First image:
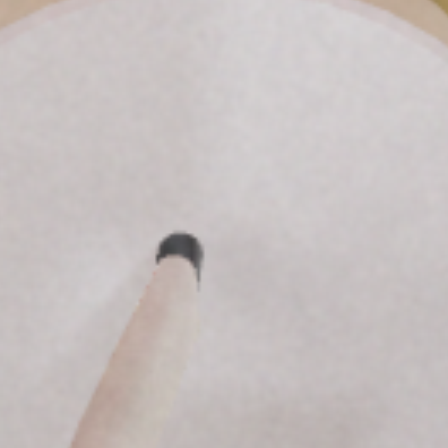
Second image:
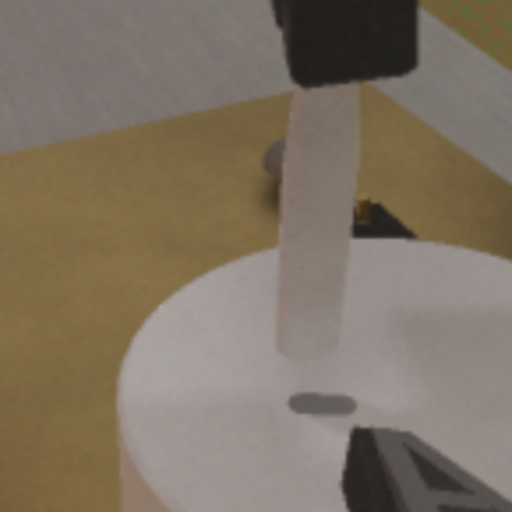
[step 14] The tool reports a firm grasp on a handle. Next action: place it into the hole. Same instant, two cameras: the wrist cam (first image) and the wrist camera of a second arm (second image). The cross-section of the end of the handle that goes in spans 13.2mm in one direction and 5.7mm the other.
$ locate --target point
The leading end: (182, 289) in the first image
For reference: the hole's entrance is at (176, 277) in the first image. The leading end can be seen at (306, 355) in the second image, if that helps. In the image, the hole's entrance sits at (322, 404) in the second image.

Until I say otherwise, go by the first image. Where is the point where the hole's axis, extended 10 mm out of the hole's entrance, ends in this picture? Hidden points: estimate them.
(175, 307)

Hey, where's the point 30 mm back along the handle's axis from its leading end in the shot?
(140, 388)

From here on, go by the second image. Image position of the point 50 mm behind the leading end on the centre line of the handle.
(320, 159)

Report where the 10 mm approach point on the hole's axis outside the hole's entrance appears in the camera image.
(325, 366)

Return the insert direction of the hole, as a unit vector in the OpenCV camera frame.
[0.04, 0.82, 0.57]

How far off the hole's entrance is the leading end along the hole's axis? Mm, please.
12.3 mm

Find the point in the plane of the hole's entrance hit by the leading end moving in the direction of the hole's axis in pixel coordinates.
(303, 402)

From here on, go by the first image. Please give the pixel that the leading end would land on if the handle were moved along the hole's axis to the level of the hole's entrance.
(183, 254)

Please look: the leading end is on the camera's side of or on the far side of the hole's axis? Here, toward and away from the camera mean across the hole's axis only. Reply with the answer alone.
camera's side

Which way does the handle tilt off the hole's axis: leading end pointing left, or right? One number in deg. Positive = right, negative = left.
9

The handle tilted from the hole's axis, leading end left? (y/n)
no

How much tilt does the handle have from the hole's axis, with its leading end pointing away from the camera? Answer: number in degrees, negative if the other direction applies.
1

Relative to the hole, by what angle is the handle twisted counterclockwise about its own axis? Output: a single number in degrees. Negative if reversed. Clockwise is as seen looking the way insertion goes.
13

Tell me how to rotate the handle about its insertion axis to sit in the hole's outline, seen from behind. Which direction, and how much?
Clockwise, 13 degrees

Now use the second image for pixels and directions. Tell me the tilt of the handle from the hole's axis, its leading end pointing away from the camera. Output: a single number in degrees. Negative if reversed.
9

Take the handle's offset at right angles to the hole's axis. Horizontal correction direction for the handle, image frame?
right
